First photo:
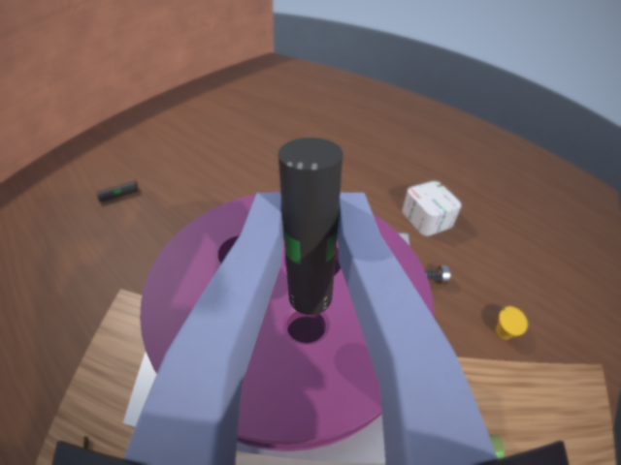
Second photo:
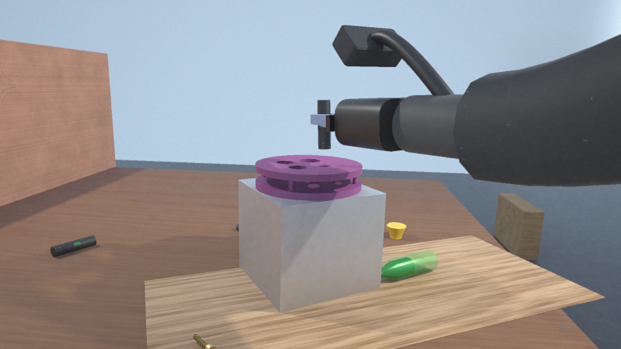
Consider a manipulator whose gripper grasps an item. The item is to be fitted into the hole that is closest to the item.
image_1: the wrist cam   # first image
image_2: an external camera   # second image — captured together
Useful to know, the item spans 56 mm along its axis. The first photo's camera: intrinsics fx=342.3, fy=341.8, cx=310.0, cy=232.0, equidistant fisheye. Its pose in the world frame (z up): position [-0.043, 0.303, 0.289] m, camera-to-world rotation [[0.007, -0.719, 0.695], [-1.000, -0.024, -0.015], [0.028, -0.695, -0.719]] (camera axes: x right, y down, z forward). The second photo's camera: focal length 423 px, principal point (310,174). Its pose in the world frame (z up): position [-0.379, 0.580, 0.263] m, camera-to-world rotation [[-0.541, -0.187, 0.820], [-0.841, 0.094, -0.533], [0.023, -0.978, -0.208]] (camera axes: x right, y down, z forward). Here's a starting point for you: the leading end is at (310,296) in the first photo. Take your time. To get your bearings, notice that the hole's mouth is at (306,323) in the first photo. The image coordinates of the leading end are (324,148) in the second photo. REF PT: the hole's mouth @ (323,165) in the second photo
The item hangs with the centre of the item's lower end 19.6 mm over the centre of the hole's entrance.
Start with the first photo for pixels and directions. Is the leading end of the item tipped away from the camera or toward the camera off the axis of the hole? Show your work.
Leading end at (310,296)
50 mm back along its center line: (310,174)
If it were straight, that would be at (316,179)
The difference has a component of 5.4 px away from the camera
At about 2.47 px/mm, that's 5.4 / 2.47 = 2.2 mm
Its top leans asin(2.2 / 50) = 3° that way, so its leading end points toward the camera
So: Toward
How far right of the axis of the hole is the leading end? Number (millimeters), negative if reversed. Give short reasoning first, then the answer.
Leading end at (310,296), hole at (306,323)
Gap along the axis ≈ 19.6 mm
Pushed straight in, it lands at (309,323)
Its miss has a component of 2.8 px right
Scale that way ≈ 2.56 px/mm
Offset = 2.8 / 2.56 = 1.1 mm
So: 1.1
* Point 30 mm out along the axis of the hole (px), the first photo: (308,278)
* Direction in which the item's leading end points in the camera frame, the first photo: [0.00, 0.73, 0.69]
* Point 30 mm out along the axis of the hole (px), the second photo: (324,139)
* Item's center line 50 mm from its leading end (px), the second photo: (323,105)
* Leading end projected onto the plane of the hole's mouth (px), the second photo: (324,165)
